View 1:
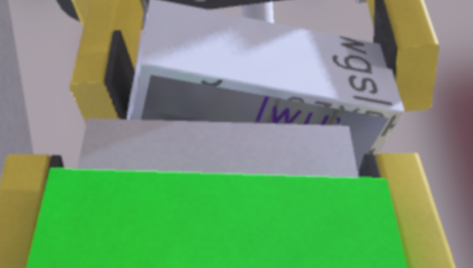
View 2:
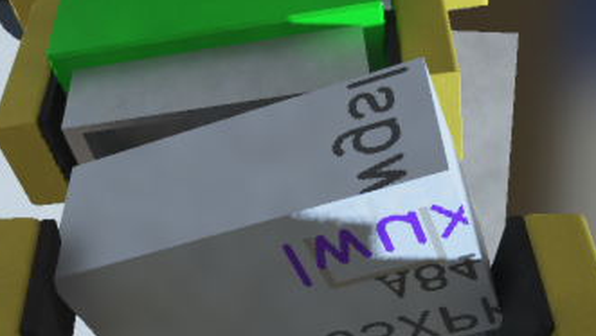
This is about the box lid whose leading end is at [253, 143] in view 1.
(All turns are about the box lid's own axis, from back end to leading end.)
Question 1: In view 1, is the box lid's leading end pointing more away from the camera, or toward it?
toward

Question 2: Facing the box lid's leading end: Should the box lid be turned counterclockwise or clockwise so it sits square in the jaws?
counterclockwise

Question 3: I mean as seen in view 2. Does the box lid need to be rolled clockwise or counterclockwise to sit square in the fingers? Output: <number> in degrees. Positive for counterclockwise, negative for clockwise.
-23
